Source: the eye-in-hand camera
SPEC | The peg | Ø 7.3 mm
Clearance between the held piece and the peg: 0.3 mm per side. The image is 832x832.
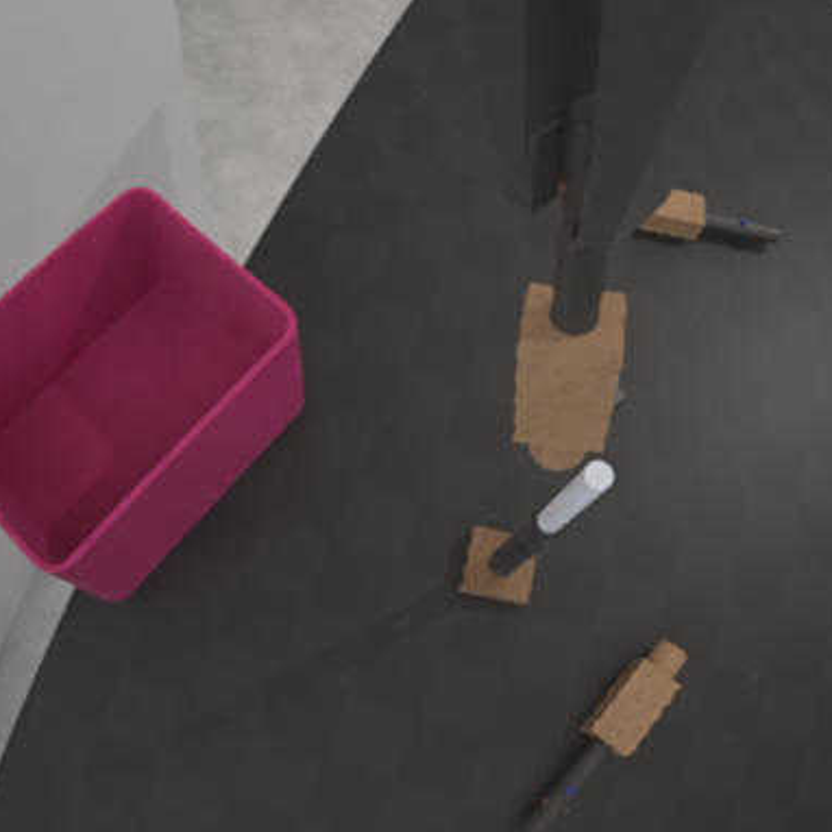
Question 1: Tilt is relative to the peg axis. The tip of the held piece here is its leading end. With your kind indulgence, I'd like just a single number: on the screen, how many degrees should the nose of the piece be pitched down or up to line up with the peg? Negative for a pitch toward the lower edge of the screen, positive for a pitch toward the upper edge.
+12°

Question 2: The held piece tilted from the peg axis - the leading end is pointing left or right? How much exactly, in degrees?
Right, 10°

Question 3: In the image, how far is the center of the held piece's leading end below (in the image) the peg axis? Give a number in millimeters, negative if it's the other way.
-4.4

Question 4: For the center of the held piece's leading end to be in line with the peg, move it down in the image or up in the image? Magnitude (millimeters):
Down, 4.4 mm

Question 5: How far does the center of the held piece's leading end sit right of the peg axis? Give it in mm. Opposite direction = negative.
-12.1

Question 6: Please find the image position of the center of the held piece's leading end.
(557, 445)

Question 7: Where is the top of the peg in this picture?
(598, 475)

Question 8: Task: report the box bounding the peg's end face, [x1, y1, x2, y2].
[584, 461, 613, 489]

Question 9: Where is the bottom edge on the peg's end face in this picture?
(599, 489)

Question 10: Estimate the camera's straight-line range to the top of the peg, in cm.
19.2 cm

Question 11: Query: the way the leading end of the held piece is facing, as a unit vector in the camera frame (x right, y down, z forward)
[-0.02, 0.69, 0.72]

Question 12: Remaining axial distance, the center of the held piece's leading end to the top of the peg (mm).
7.9 mm

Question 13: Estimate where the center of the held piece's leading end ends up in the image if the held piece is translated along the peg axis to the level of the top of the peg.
(549, 455)
